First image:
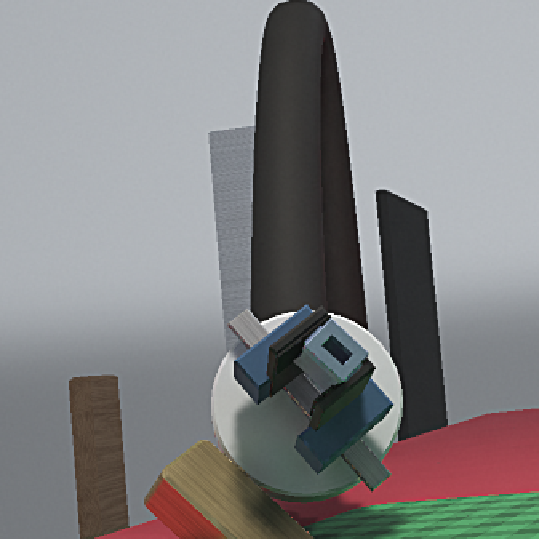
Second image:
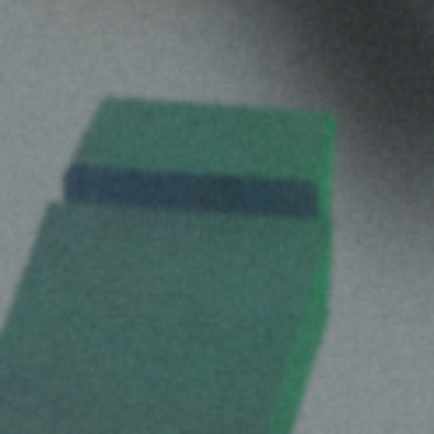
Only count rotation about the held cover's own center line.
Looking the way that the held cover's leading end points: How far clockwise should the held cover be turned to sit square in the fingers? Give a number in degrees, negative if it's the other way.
-7.0
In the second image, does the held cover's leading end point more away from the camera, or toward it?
Away
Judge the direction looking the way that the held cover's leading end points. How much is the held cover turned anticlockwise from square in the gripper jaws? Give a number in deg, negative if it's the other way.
-7.0
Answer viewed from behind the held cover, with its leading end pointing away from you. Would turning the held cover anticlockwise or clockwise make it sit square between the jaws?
Anticlockwise
